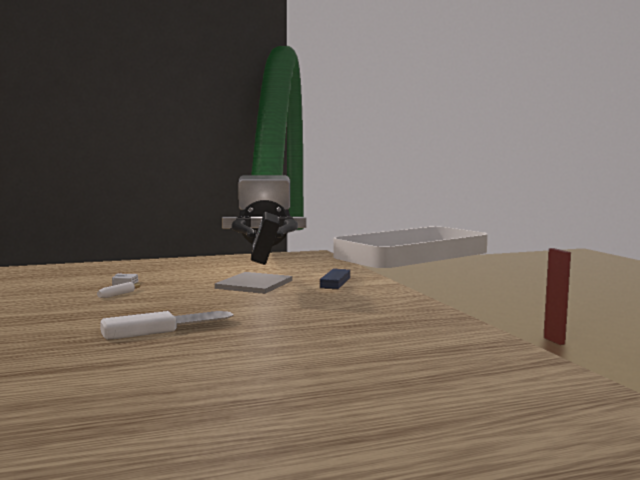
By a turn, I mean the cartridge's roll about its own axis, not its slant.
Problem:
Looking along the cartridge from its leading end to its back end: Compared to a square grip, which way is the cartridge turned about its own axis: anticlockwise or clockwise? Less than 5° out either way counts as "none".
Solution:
Clockwise
